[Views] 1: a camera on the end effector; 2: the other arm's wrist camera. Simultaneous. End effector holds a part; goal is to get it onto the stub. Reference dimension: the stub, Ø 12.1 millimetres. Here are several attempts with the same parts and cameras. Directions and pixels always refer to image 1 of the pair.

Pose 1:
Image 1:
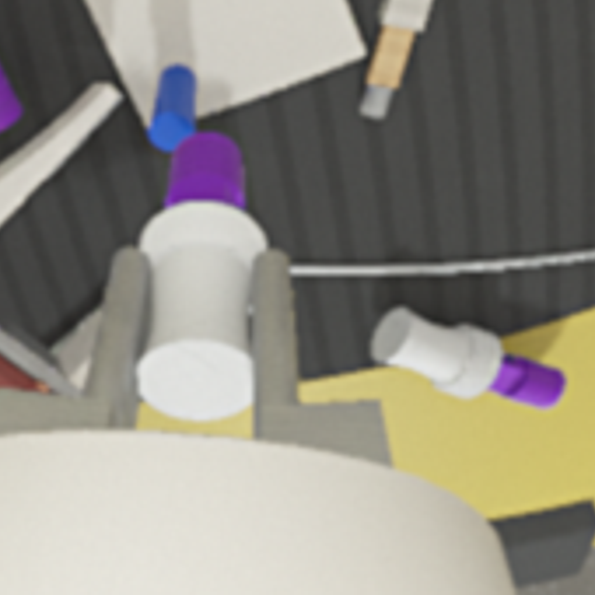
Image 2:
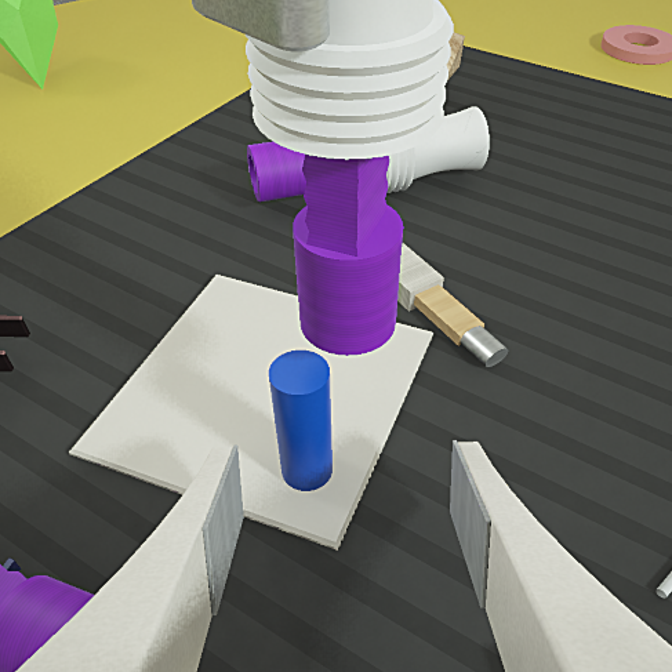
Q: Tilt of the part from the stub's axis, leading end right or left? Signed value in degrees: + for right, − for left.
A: 0

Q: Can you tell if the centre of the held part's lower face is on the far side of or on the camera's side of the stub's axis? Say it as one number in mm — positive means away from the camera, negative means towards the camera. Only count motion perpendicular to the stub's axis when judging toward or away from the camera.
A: +3.2

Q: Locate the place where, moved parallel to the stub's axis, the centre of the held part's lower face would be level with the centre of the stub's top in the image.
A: (207, 144)

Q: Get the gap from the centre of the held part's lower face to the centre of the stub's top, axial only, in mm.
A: 9.1 mm

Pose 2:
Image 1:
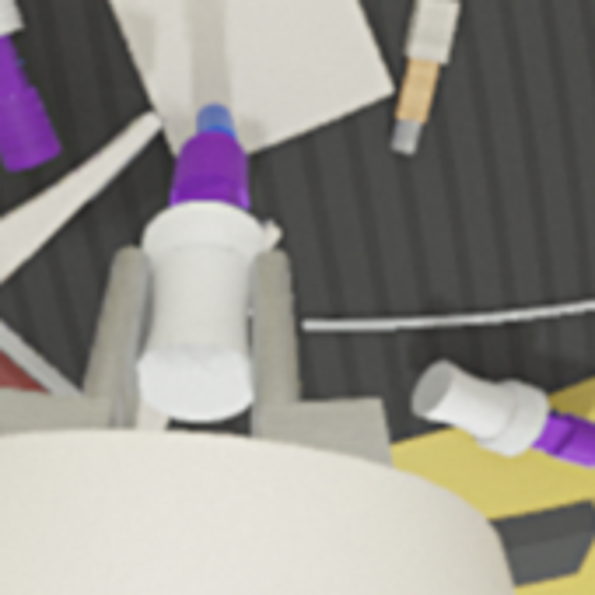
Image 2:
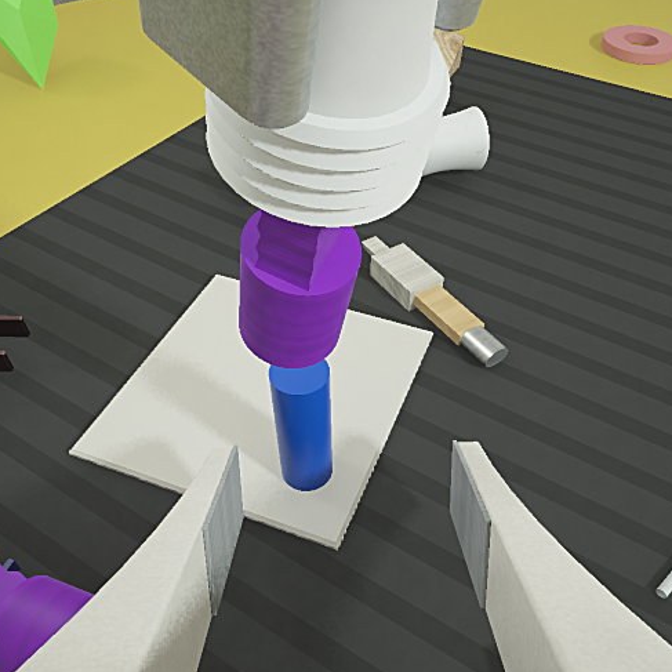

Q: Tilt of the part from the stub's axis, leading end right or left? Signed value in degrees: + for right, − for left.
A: +3

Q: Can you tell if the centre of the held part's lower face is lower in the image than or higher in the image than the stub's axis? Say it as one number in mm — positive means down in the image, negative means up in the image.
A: +0.2

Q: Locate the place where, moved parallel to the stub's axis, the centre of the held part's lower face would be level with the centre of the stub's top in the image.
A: (211, 147)

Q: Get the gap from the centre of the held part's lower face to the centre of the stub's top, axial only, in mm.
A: 13.4 mm

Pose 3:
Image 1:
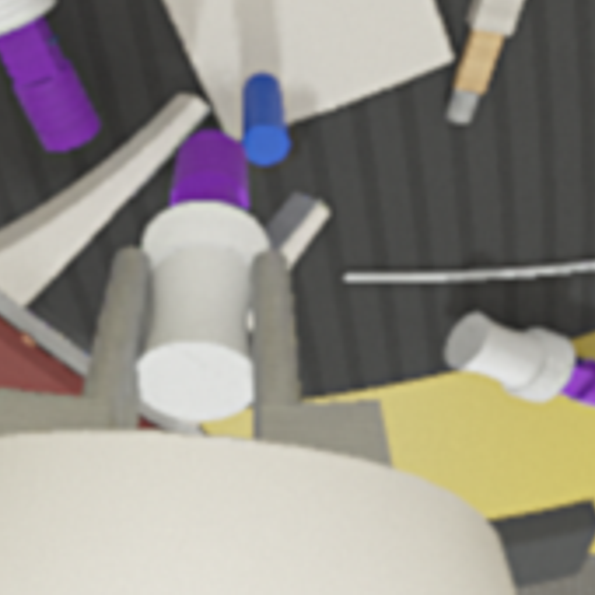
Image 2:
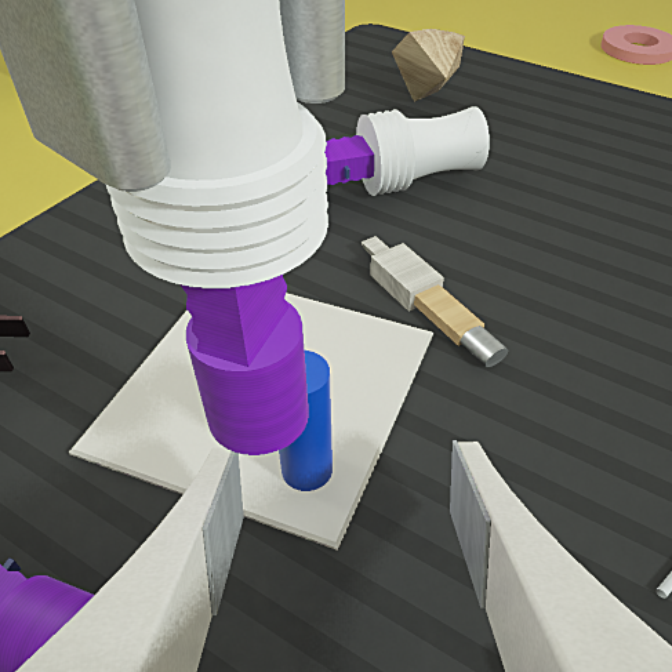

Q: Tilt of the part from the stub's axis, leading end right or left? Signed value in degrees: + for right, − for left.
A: 0

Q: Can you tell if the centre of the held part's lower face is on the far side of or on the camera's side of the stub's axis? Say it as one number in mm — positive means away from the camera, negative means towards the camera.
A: +3.7

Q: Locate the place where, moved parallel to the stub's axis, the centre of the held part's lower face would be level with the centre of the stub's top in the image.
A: (212, 156)

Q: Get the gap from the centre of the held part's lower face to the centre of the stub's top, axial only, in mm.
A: 1.6 mm
